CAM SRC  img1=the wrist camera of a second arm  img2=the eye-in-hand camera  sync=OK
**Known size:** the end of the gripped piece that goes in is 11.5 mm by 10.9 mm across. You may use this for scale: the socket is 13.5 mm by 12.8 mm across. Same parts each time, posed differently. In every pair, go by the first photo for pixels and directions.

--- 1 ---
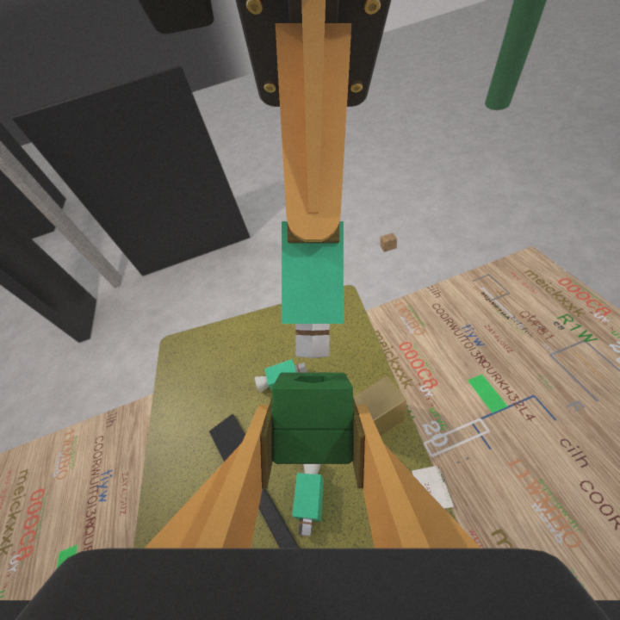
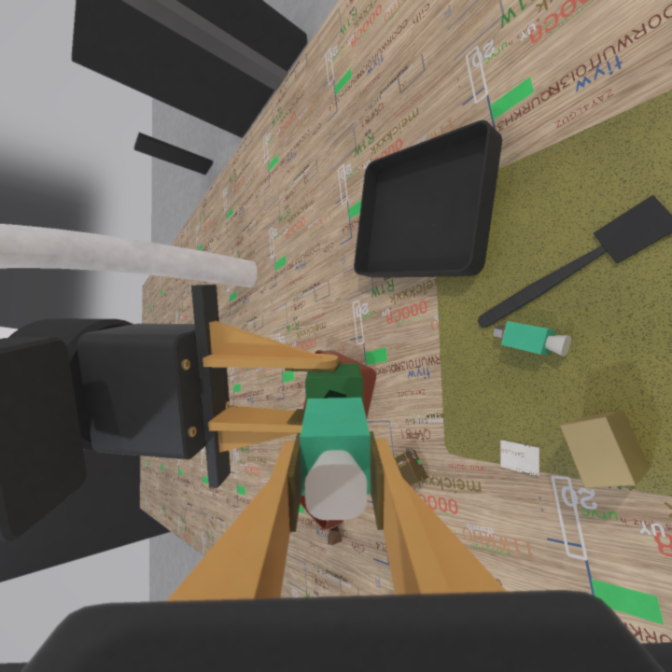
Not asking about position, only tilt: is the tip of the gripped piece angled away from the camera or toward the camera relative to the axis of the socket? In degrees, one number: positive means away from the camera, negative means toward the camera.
0
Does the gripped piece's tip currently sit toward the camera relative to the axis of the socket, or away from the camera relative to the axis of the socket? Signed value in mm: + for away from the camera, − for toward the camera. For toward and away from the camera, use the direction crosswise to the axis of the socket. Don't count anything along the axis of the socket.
0
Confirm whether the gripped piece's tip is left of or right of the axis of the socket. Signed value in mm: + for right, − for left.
0

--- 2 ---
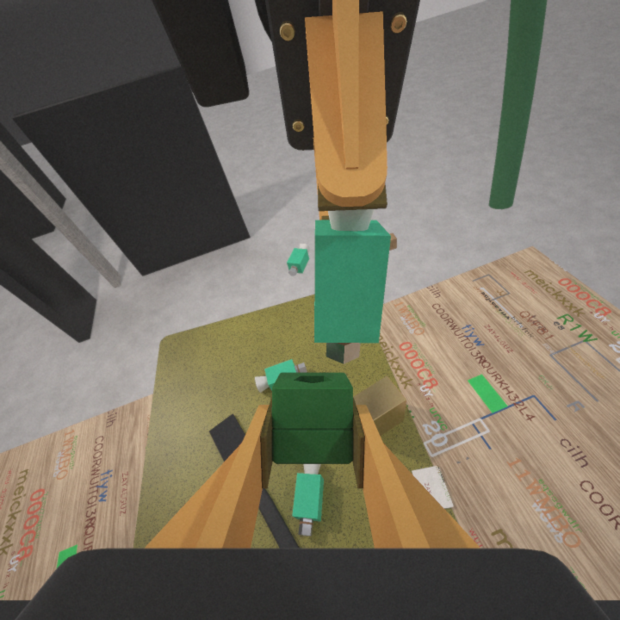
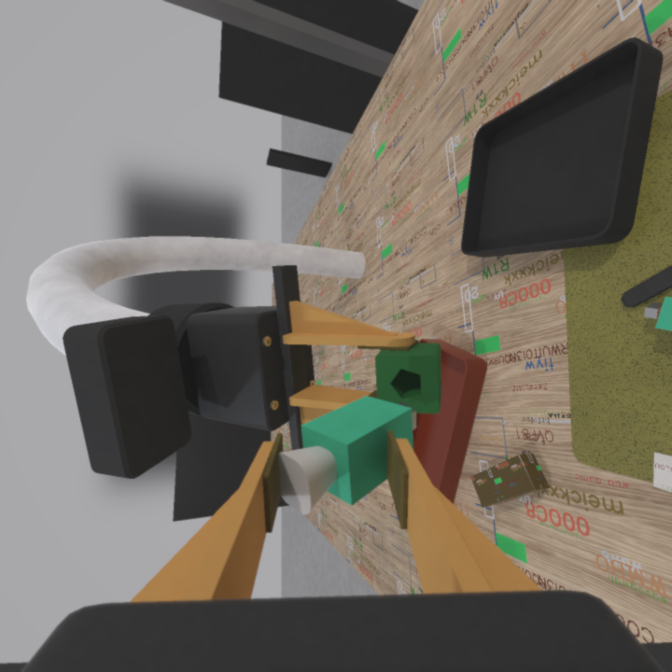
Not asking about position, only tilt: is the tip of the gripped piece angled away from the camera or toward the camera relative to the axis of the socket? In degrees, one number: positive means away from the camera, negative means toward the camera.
27
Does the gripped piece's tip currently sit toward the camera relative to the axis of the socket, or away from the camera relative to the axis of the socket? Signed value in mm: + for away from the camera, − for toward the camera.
1
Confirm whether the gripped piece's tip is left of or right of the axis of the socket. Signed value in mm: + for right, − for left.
10

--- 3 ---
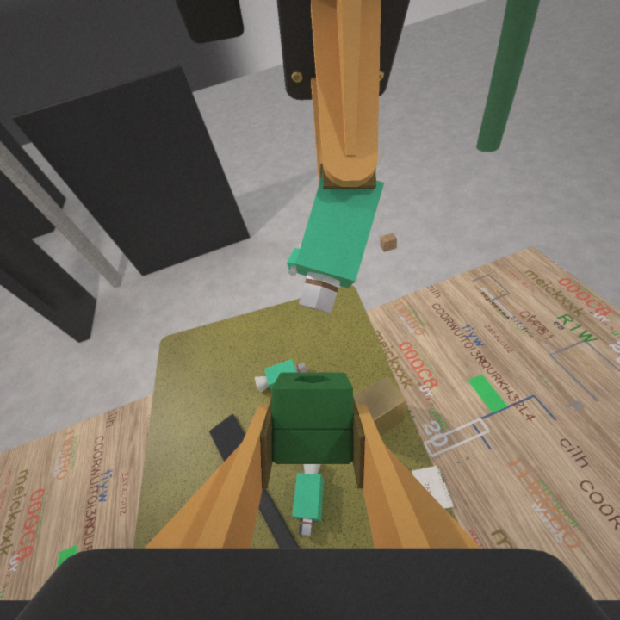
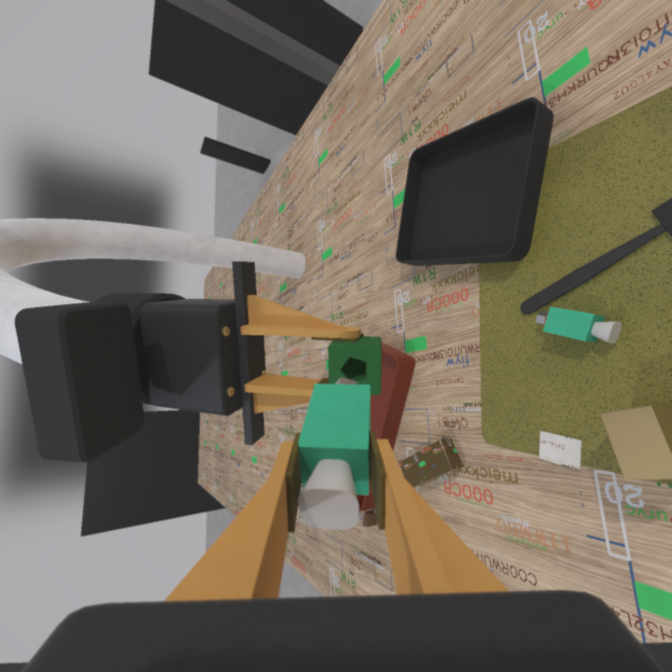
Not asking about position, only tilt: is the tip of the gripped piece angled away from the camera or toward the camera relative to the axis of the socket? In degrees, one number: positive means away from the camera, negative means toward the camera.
-1
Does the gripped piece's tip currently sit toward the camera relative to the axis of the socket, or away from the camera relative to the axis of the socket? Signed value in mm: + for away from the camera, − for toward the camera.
-2
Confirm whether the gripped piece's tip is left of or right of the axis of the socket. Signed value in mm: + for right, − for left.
1

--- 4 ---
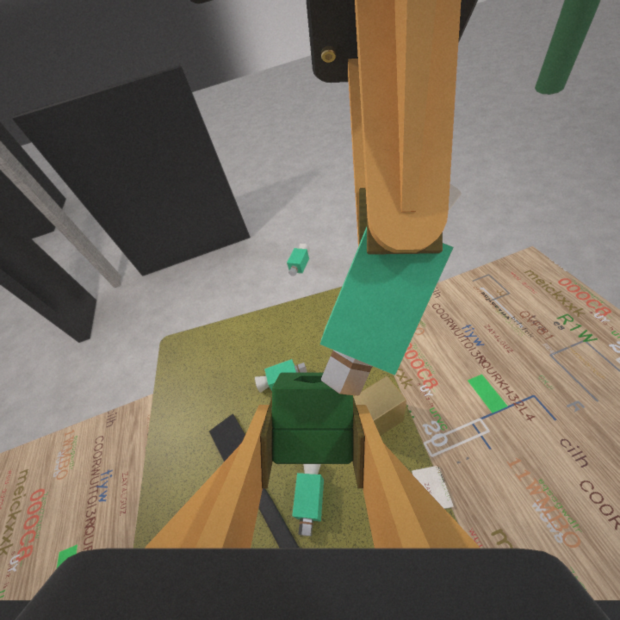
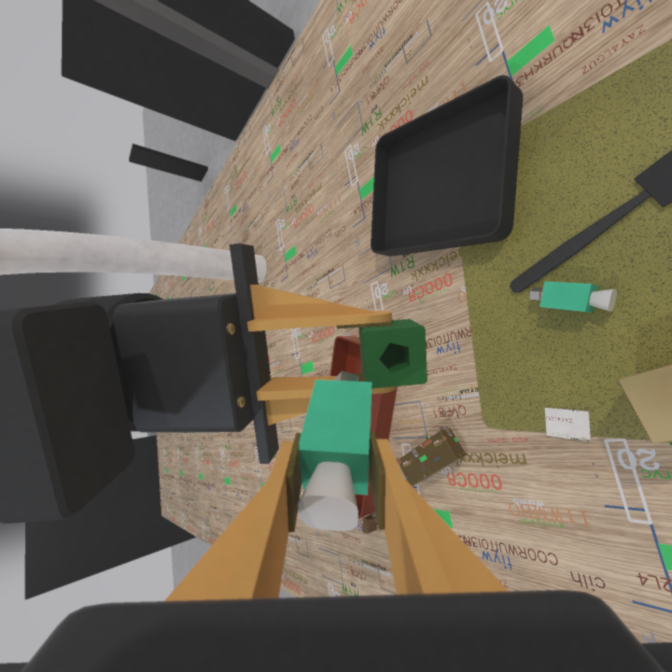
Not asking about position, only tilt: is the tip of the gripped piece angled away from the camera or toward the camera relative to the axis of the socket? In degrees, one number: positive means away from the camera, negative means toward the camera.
9
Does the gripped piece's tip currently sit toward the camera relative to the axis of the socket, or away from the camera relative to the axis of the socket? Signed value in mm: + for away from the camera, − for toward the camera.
-21
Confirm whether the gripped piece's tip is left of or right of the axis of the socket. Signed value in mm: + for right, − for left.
8
